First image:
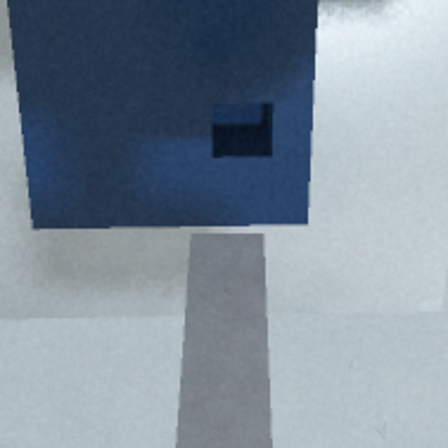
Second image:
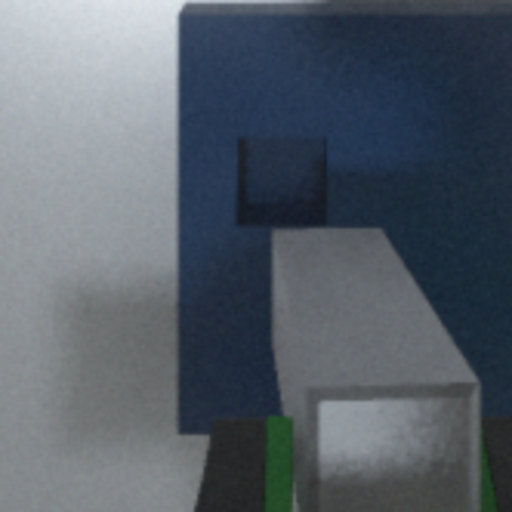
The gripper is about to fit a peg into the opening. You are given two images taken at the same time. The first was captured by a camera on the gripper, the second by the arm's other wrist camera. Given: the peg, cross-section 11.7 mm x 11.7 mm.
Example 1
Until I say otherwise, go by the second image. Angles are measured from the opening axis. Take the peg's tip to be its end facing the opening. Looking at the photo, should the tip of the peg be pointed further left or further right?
It should be pointed further right.
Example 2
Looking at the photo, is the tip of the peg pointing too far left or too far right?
It's pointing too far left.
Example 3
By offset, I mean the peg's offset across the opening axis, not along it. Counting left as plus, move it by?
4.7 mm
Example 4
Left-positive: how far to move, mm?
4.7 mm
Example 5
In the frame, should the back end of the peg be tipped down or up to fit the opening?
down
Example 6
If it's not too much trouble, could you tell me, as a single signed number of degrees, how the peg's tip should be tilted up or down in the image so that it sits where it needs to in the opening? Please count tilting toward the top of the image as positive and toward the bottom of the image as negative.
+5°
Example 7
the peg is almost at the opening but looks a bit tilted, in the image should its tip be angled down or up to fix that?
its tip should be angled up.
